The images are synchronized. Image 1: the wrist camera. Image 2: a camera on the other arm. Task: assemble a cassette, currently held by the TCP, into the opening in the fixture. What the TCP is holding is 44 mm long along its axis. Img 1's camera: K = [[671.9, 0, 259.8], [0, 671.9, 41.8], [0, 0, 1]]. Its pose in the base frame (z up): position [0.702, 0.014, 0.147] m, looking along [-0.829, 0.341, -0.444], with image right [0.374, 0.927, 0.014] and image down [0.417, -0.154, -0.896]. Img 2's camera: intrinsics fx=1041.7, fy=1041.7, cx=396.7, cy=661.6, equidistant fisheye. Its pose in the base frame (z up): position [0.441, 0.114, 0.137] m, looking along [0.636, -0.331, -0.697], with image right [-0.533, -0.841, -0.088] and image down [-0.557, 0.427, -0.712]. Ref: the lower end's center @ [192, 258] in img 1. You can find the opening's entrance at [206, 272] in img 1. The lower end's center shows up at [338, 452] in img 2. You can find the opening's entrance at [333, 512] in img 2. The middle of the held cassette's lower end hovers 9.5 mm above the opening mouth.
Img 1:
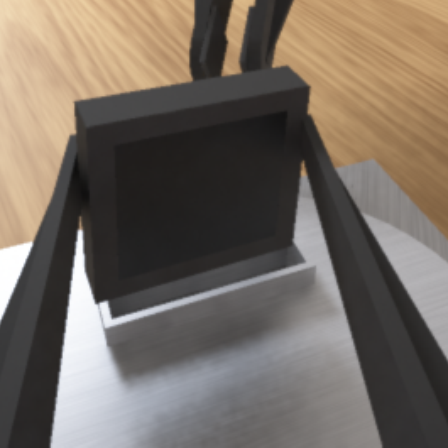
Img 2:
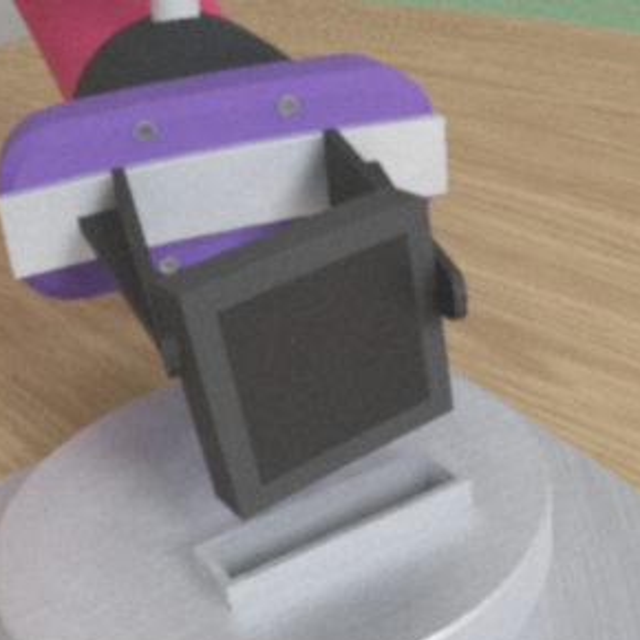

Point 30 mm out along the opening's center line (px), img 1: [203, 172]
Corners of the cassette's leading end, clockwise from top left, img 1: [84, 272], [273, 219], [292, 246], [95, 305]
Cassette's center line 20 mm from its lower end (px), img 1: [194, 188]
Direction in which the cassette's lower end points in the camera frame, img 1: [-0.07, 0.90, 0.43]
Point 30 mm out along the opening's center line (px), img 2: [312, 370]
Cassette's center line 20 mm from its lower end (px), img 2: [318, 359]
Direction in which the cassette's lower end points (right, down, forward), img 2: [0.14, 0.69, 0.71]
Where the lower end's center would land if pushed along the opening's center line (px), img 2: [344, 493]
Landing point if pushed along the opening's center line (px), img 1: [193, 289]
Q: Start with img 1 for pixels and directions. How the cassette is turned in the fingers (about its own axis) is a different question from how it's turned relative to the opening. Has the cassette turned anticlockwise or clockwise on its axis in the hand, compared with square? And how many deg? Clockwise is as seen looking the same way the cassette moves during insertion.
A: 18° anticlockwise
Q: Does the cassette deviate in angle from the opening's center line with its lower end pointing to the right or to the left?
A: Left
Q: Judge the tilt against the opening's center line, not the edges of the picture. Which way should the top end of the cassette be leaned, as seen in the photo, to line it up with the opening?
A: Left
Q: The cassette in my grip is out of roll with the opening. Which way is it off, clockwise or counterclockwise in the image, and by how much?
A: Counterclockwise, by 4°.
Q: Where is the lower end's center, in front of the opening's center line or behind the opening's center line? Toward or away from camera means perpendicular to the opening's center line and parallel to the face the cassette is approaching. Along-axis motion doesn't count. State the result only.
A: In front
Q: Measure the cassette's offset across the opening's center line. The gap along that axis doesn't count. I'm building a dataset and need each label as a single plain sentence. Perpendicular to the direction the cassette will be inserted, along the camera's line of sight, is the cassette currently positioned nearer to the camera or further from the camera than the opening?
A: It is positioned nearer to the camera.
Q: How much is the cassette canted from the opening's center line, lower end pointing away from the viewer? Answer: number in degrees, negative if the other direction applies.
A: -1
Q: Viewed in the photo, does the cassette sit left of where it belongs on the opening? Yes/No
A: Yes
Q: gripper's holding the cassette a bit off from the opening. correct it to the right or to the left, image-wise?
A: to the right
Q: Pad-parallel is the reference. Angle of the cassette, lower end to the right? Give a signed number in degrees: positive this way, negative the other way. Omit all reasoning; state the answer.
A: -5
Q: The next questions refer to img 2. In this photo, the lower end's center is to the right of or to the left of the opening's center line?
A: Right
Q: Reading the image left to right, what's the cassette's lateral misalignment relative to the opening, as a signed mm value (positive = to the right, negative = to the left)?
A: +2.4 mm
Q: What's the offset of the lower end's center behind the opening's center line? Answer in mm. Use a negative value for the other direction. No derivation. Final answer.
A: 5.3
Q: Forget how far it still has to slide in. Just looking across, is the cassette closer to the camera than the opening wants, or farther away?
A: farther away
